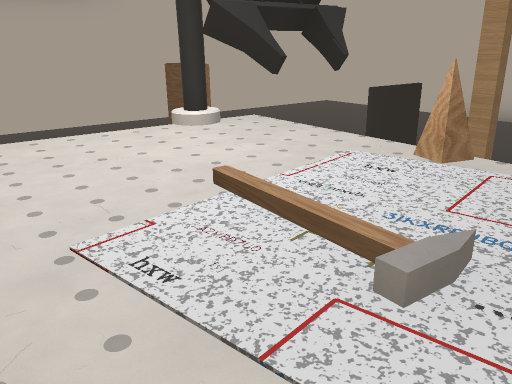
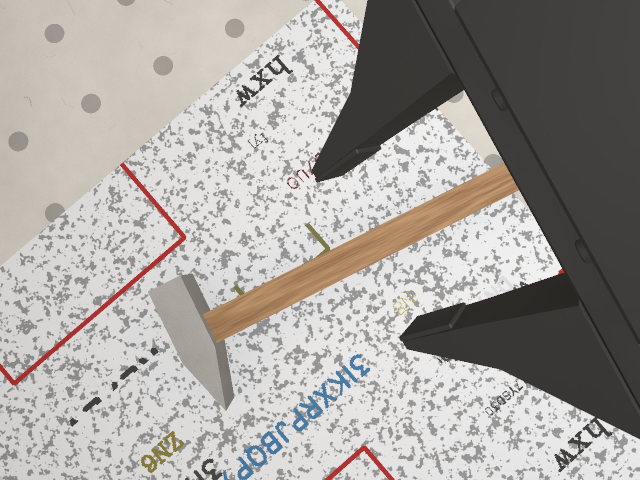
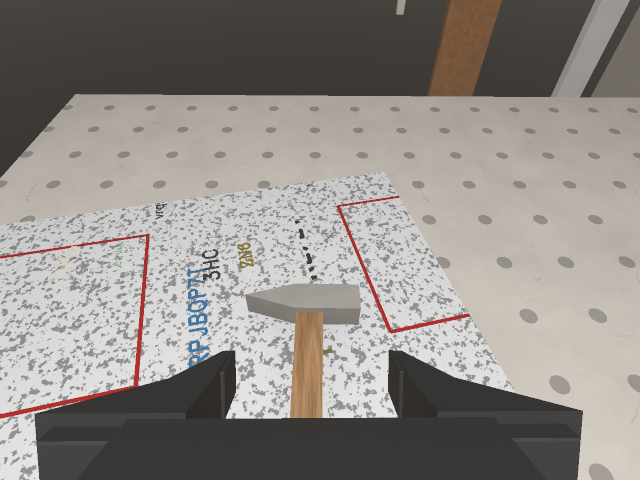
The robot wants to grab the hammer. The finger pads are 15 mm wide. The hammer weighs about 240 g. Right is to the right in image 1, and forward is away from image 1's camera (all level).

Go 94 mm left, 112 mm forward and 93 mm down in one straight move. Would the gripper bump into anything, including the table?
No.
